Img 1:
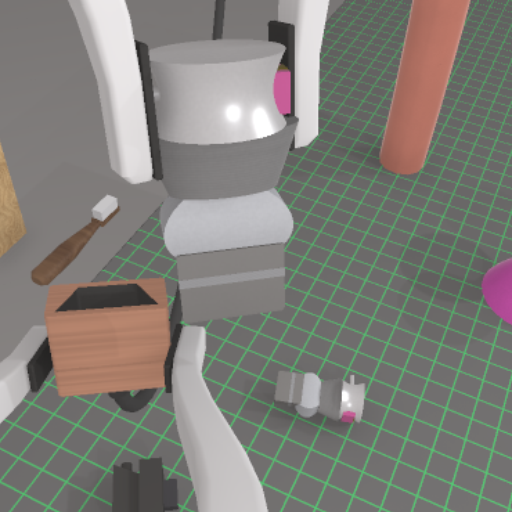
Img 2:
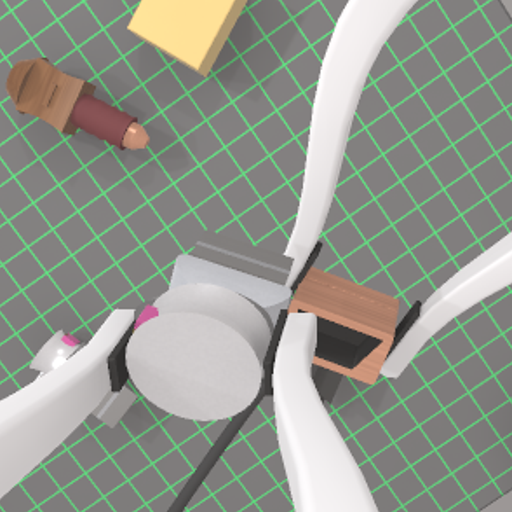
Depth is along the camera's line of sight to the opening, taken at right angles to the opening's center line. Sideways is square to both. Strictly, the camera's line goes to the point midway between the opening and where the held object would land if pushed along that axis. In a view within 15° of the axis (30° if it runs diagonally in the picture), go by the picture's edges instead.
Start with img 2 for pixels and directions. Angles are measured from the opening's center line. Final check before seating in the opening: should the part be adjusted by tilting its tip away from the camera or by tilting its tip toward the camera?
It should be adjusted by tilting its tip 2° toward the camera.
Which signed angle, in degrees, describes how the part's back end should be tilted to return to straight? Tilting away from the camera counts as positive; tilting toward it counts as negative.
+2°
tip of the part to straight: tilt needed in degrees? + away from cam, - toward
-2°
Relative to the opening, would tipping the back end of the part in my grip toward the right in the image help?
No
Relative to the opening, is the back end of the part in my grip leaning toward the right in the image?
Yes
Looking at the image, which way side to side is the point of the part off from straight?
Left
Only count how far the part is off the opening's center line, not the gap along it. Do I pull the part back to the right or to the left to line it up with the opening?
right
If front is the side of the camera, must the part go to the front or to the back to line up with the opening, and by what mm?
To the back, 12.6 mm.
